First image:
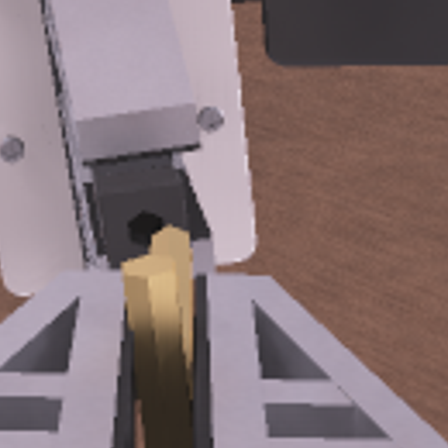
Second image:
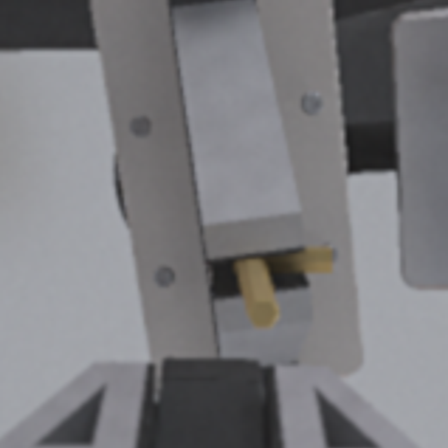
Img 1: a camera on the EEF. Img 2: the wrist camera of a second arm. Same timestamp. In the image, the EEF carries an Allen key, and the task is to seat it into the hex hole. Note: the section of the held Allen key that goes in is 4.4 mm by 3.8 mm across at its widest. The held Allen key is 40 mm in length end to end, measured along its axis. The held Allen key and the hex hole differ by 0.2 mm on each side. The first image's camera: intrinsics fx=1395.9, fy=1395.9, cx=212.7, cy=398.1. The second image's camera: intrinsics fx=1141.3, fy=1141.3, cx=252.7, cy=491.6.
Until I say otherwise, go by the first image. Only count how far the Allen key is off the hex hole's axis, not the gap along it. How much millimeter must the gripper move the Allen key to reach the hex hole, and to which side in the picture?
2.1 mm to the left
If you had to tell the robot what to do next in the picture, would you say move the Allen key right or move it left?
I'd say move it left.
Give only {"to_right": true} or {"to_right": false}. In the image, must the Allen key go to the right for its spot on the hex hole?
{"to_right": false}
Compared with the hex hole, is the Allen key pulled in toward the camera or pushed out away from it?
Pulled in
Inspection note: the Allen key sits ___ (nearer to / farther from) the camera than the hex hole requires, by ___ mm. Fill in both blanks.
Nearer to, 6.4 mm
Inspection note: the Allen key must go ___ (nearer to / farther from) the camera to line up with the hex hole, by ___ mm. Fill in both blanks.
Farther from, 6.4 mm
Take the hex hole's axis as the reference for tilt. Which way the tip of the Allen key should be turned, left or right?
It should be turned to the left.
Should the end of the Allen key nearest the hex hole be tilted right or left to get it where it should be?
left
